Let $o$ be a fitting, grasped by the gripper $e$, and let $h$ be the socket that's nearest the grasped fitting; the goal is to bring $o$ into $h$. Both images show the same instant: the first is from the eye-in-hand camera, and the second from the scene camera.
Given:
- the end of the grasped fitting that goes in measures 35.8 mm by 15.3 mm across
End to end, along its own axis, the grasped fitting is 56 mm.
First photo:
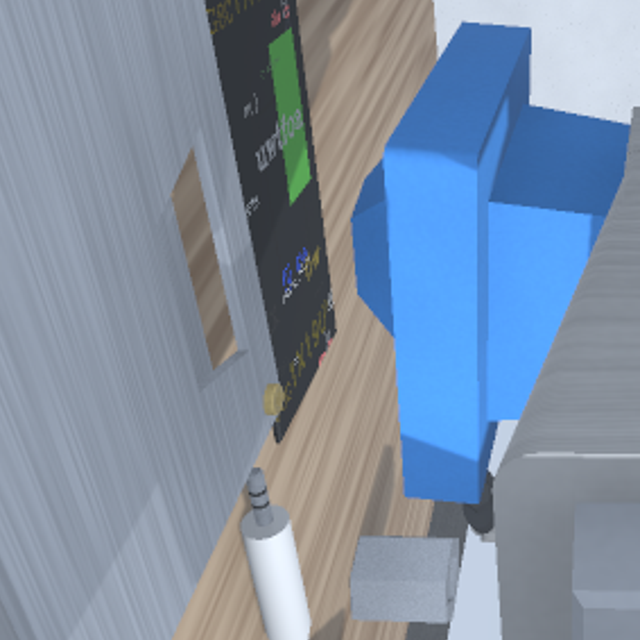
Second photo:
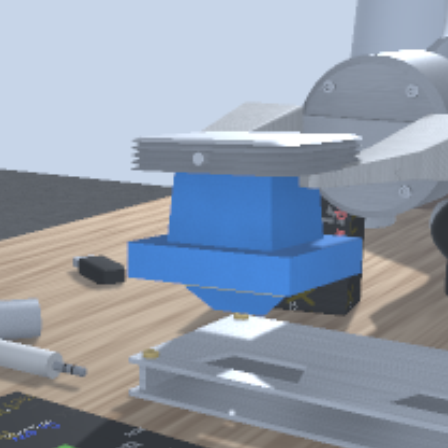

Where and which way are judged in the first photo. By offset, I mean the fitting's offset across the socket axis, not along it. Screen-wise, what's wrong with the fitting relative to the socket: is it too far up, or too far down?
It's too far up on the screen.

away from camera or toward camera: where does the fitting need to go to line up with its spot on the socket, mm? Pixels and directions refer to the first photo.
toward camera, 8.3 mm

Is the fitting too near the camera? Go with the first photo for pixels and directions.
No

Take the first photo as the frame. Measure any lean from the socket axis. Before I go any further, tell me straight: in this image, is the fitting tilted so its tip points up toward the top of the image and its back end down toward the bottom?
Yes

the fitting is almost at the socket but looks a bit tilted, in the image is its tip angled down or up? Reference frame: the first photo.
its tip is angled up.
